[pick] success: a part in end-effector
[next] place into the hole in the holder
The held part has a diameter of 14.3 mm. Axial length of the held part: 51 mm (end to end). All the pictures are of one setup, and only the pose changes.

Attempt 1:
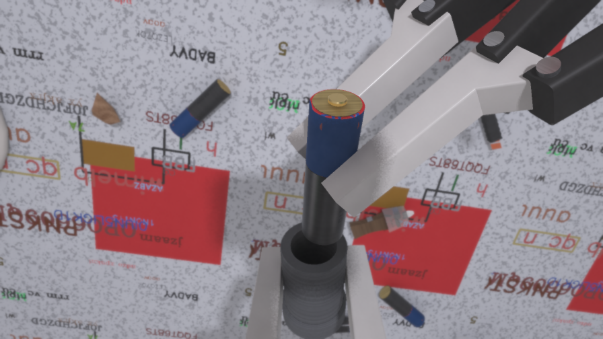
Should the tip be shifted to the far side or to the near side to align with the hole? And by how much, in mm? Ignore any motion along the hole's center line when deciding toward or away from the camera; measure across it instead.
near side, 1.5 mm
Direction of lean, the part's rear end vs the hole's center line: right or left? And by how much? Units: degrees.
right, 4°
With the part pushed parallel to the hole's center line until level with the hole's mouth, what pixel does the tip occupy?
(322, 241)
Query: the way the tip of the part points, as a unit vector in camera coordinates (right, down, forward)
[-0.05, 0.75, 0.66]

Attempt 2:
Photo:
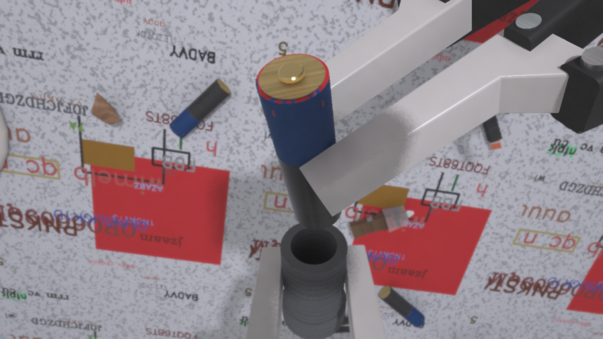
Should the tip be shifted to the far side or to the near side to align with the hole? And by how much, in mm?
far side, 6.2 mm
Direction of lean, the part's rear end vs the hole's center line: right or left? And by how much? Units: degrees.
left, 6°
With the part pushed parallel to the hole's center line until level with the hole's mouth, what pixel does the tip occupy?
(317, 259)
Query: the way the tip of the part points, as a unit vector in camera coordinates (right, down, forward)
[0.13, 0.59, 0.80]

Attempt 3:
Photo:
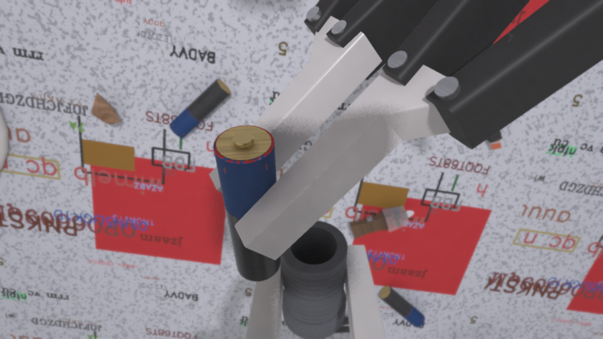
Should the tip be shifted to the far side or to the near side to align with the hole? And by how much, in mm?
far side, 8.2 mm
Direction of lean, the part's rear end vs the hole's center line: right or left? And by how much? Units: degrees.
right, 1°
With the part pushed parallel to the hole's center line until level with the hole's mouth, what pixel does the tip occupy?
(259, 269)
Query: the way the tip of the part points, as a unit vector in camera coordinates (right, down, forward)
[-0.01, 0.73, 0.68]

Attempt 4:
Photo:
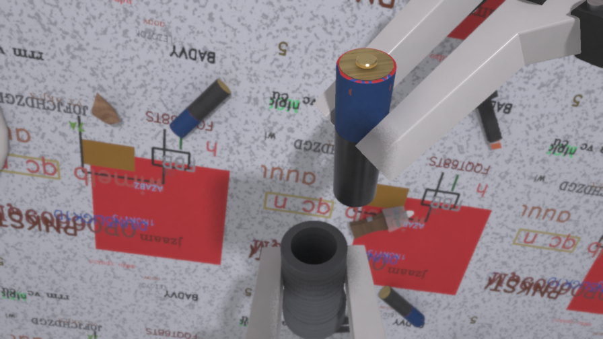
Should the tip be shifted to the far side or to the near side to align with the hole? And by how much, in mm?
near side, 10.0 mm
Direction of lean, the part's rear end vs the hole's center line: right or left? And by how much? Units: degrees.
left, 1°
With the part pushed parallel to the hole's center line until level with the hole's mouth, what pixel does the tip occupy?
(350, 225)
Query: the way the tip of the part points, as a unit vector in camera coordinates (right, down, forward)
[0.04, 0.65, 0.76]

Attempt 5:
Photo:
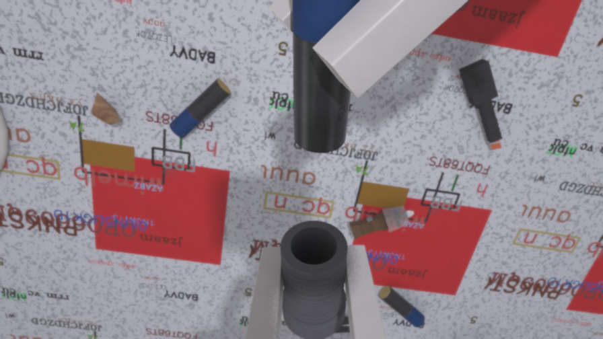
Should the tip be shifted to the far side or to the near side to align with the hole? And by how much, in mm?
near side, 1.1 mm
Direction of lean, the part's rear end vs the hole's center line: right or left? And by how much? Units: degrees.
right, 2°
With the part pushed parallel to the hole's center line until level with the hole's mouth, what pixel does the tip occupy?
(318, 242)
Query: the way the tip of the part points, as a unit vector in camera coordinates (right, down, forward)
[-0.01, 0.72, 0.70]

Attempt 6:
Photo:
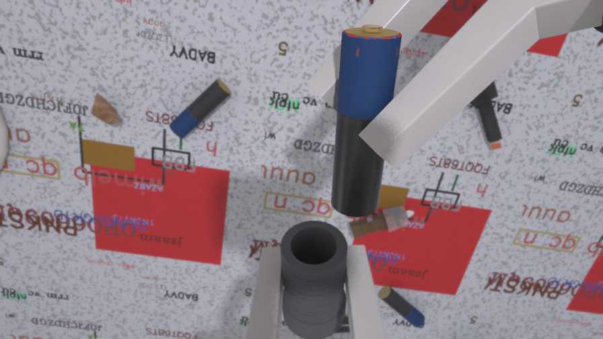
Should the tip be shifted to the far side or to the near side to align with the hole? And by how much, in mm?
far side, 2.0 mm
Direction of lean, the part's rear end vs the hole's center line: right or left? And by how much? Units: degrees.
right, 1°
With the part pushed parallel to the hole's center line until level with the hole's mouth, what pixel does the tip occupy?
(349, 251)
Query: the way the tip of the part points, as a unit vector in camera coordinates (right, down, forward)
[-0.02, 0.87, 0.49]

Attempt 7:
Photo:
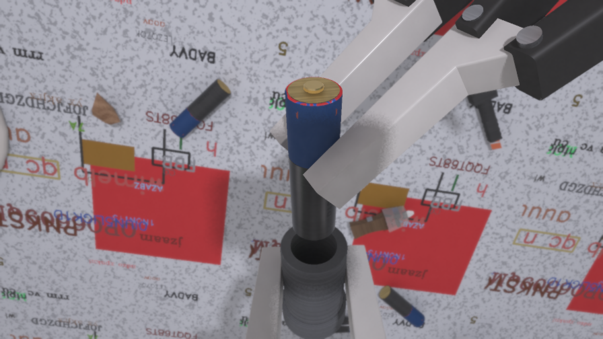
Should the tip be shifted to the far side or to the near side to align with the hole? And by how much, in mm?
0.0 mm
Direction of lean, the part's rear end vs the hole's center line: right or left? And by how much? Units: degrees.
0°
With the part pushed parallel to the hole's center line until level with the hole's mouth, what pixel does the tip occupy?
(313, 245)
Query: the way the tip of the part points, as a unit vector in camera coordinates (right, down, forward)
[0.02, 0.76, 0.65]
